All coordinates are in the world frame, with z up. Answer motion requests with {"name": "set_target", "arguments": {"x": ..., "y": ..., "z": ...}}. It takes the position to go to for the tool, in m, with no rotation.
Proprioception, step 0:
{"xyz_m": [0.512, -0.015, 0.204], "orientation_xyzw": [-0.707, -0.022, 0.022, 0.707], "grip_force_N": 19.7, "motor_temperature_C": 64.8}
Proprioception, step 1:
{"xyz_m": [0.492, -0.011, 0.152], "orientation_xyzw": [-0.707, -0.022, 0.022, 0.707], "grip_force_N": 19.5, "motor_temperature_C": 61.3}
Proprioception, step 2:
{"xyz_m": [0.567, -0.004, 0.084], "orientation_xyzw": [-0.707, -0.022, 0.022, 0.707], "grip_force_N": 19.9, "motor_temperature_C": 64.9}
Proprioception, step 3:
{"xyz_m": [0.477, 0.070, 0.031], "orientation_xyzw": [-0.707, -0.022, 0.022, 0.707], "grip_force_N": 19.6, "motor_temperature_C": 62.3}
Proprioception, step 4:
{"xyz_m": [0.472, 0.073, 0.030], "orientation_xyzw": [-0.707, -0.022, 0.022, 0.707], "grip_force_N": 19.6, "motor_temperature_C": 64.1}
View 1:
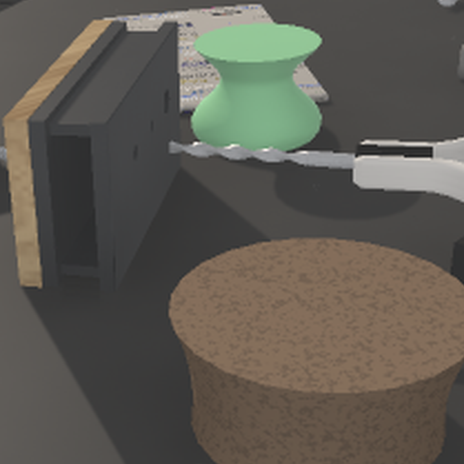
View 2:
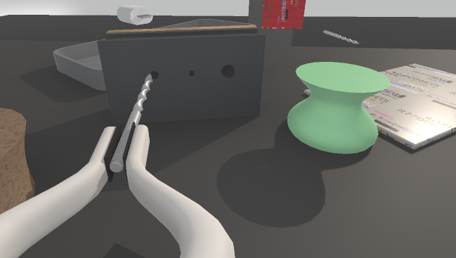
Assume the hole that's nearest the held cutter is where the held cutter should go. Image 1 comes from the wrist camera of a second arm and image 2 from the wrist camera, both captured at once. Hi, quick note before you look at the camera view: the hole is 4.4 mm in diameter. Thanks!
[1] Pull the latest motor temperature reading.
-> 64.1 C

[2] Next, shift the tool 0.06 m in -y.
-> {"name": "set_target", "arguments": {"x": 0.472, "y": 0.013, "z": 0.030}}

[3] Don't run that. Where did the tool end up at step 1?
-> [0.492, -0.011, 0.152]
